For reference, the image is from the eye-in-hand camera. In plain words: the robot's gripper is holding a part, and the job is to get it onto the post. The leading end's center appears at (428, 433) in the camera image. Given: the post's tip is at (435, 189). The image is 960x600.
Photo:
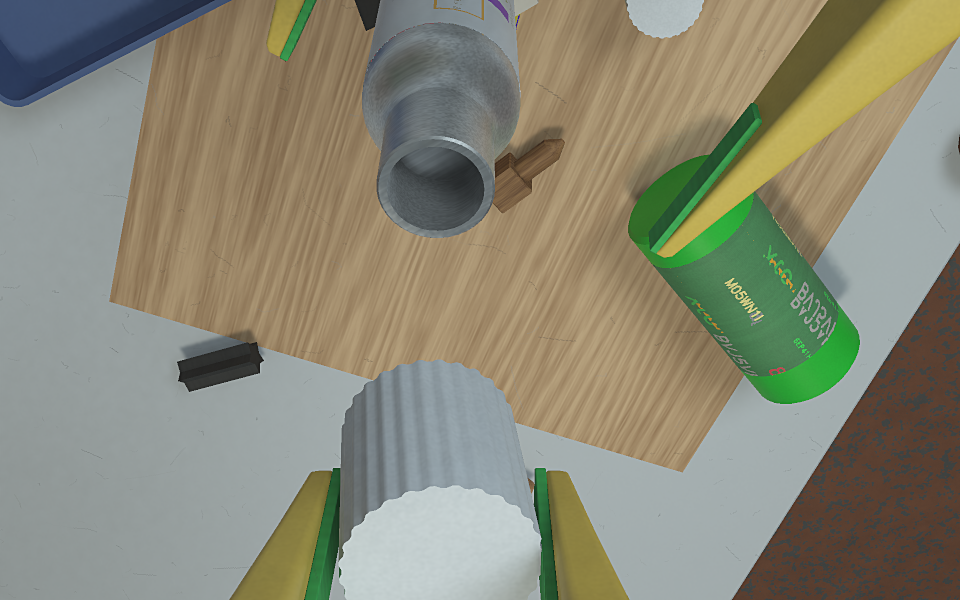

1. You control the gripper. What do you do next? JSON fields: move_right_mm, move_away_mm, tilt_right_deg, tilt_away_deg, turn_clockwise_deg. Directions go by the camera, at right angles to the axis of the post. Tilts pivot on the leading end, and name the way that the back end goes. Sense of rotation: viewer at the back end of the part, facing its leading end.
{"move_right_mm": -1.2, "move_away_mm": -15.4, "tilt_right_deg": -5, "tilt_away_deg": 9, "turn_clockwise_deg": 0}

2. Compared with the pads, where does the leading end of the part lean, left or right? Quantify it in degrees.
Left, 6°
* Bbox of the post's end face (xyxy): [378, 139, 492, 237]
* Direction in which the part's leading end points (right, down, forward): [-0.10, -0.48, 0.87]
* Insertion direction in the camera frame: [0.00, -0.61, 0.80]
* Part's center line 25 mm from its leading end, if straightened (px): (421, 570)
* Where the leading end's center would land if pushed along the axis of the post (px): (438, 263)
